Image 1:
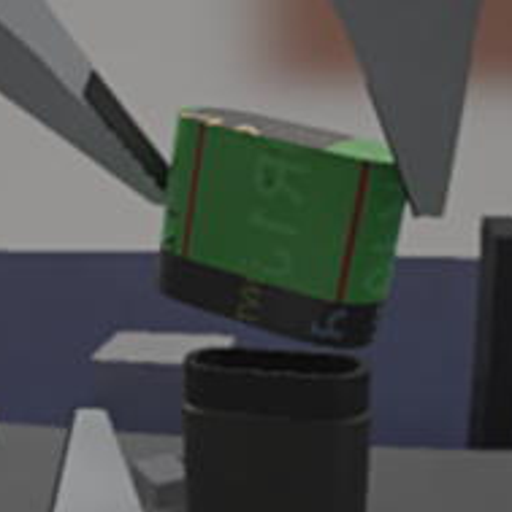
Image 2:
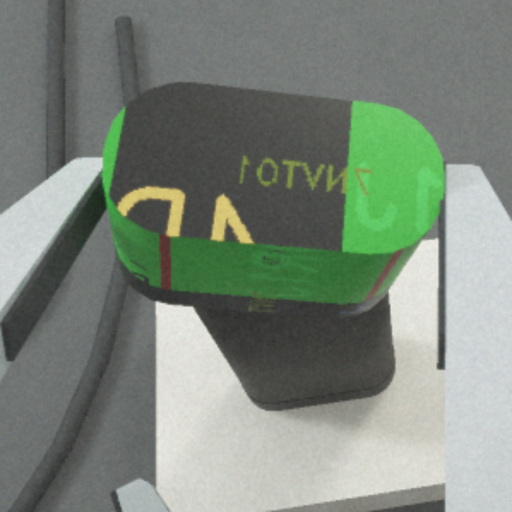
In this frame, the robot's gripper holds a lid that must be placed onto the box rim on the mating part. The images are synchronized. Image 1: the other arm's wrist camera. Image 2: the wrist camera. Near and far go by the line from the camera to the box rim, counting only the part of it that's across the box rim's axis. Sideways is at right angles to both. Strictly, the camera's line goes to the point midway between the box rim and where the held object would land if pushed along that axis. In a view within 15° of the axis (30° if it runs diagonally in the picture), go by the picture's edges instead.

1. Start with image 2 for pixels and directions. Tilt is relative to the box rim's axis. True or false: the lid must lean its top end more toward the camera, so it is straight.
False
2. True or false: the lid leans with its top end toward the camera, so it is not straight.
True
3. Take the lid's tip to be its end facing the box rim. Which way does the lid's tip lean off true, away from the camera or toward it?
Away
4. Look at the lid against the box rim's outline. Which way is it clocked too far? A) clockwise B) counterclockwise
A
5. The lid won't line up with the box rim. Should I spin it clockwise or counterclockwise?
Spin it 10° counterclockwise.
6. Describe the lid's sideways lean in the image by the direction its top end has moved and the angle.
Right, 10°
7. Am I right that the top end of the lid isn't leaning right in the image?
No
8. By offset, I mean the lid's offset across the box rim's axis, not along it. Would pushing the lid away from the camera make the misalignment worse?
No
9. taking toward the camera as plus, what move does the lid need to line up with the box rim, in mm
-10 mm
